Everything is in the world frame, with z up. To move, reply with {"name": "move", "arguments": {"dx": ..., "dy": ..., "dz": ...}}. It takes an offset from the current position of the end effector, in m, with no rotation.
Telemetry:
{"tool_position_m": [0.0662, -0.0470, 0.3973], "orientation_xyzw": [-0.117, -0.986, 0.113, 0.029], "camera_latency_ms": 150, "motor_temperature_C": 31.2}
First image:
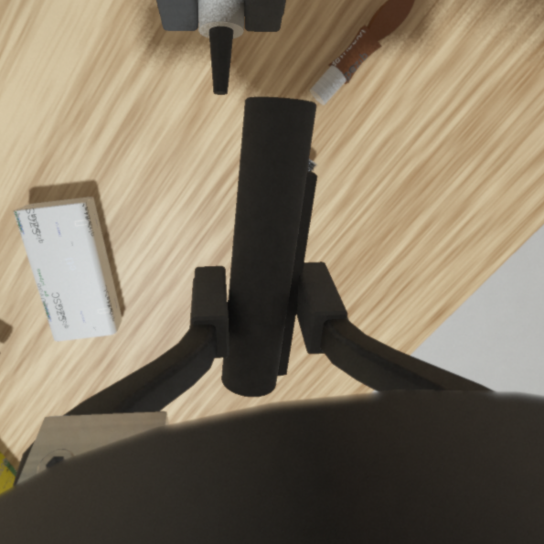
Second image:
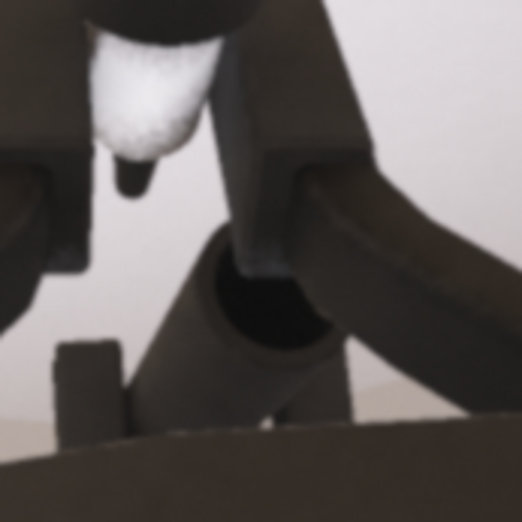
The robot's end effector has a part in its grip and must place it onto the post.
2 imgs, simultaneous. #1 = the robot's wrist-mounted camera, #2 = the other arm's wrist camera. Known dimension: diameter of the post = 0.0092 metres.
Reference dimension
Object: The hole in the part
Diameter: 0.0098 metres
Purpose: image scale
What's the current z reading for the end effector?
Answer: 0.3973 m
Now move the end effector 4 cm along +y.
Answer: {"name": "move", "arguments": {"dx": 0.0000, "dy": 0.0400, "dz": 0.0000}}
